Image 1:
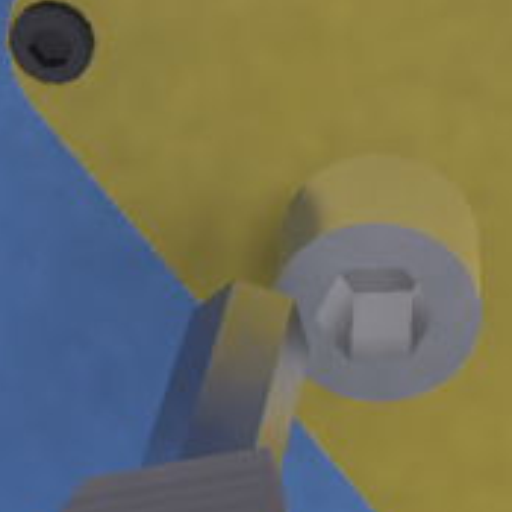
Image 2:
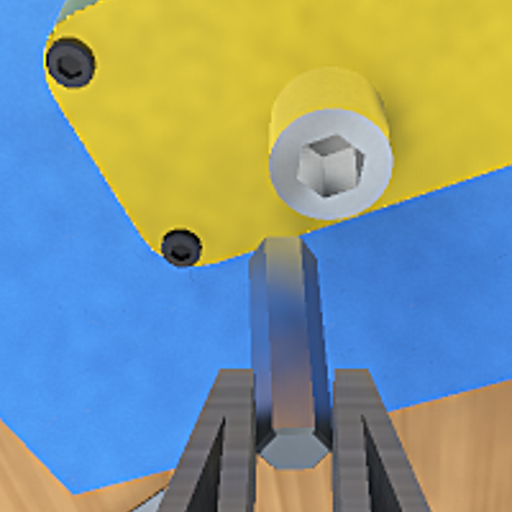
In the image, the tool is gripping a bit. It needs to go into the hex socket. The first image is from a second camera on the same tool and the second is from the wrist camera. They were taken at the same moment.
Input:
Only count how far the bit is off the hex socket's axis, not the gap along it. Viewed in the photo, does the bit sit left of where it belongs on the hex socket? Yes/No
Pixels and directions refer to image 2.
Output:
Yes
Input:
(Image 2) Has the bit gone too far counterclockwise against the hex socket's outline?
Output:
No
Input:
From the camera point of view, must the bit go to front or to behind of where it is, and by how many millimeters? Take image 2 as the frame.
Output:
To front, 7.8 mm
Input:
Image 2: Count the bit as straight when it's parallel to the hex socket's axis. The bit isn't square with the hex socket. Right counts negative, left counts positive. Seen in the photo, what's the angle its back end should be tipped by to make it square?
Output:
3°
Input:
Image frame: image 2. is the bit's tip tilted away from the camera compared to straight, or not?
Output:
no
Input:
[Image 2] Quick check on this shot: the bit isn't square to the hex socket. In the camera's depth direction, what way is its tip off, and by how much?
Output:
Toward the camera, 6°
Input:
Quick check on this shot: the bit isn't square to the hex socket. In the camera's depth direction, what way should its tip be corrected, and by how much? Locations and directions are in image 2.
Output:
Away from the camera, 6°
